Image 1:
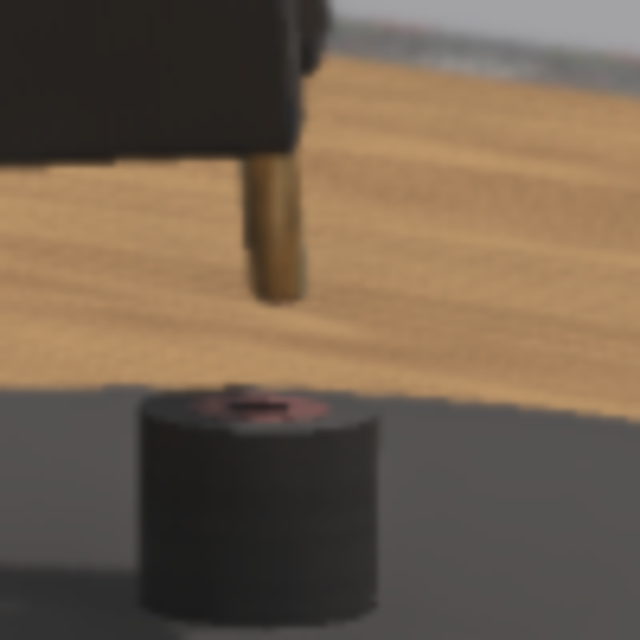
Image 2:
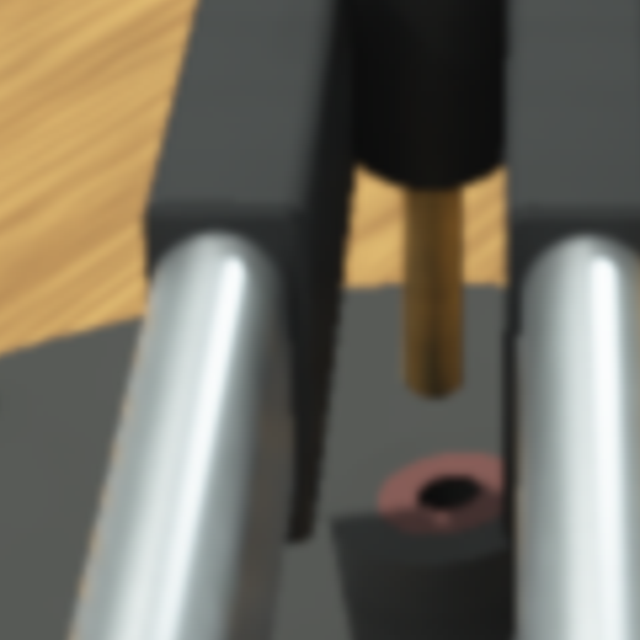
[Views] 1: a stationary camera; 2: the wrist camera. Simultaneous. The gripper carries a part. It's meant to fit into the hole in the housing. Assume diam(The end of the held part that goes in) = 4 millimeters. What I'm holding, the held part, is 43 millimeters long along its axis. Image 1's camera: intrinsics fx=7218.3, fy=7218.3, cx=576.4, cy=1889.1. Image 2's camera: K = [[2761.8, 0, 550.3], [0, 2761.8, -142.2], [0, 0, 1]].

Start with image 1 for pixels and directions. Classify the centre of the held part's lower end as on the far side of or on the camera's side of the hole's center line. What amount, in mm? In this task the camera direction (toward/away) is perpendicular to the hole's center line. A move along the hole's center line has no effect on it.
0 mm
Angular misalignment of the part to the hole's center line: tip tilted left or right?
right
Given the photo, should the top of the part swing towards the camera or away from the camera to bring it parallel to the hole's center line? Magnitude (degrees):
away, 7°
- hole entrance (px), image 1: (258, 408)
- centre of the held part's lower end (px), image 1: (279, 299)
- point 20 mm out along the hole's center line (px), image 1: (263, 101)
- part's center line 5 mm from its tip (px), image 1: (273, 224)
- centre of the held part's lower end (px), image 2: (434, 387)
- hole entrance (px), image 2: (448, 492)
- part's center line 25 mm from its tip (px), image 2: (431, 52)
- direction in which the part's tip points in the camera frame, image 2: [-0.01, 0.91, 0.42]
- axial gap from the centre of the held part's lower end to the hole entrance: 7 mm
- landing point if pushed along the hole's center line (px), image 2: (450, 482)
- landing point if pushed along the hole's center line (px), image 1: (277, 409)
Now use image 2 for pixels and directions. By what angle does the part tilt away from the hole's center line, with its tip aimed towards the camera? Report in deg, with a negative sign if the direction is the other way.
-6
